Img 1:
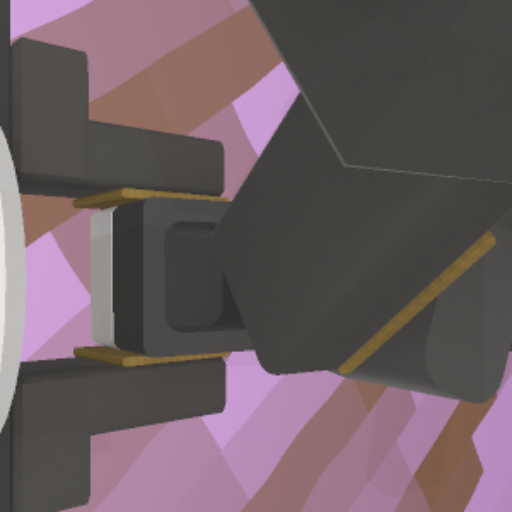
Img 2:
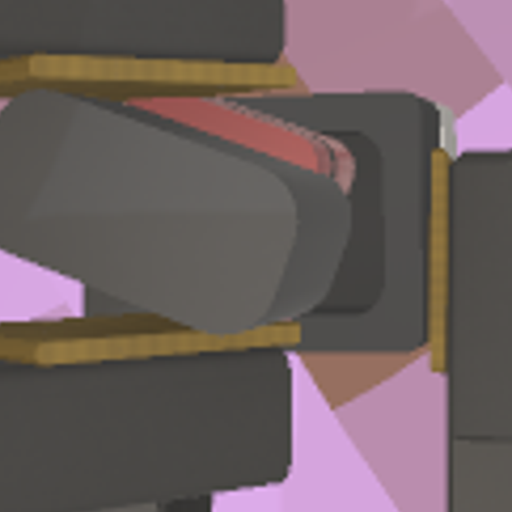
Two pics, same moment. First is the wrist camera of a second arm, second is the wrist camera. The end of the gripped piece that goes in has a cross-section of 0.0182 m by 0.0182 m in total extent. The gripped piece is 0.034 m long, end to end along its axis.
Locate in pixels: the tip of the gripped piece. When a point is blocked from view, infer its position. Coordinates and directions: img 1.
(297, 282)
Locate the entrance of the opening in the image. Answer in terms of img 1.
(213, 276)
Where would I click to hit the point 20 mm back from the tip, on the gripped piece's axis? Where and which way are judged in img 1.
(393, 282)
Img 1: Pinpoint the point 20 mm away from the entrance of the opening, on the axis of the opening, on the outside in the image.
(276, 276)
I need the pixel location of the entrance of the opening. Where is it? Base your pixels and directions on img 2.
(293, 224)
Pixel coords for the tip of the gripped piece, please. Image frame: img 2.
(246, 207)
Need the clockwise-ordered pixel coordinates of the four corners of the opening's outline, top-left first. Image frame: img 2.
(203, 135), (382, 129), (385, 315), (207, 315)
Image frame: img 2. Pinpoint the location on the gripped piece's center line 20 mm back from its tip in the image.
(183, 209)
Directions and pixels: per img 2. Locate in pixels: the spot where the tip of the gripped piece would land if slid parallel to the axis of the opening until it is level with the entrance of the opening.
(301, 206)
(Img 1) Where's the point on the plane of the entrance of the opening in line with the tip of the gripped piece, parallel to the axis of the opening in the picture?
(222, 281)
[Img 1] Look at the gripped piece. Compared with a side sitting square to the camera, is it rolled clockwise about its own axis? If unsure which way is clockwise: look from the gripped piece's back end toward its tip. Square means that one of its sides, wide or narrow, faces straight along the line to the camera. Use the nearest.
Yes
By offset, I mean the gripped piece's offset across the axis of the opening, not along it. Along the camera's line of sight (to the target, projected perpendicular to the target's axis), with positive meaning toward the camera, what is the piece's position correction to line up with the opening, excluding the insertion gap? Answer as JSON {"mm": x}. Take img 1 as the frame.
{"mm": 2.0}
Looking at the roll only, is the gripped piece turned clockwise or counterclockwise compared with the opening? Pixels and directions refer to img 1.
Clockwise
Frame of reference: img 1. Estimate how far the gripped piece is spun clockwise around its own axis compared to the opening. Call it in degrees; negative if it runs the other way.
21
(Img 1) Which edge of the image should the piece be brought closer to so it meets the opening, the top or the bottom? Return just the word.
top
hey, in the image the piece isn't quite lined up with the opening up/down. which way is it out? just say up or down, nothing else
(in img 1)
down
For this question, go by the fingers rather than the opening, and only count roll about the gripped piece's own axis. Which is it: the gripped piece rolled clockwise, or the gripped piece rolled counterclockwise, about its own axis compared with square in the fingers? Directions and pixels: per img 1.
Clockwise
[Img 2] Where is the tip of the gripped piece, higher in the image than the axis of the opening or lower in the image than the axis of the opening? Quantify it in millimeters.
2.0 mm higher
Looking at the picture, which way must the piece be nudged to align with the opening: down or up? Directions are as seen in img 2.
Down
